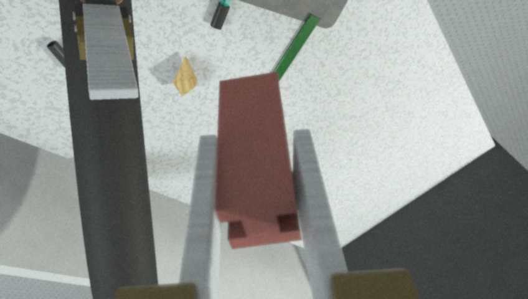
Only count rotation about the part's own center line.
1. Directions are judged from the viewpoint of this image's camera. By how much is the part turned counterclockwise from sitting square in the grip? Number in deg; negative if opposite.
7
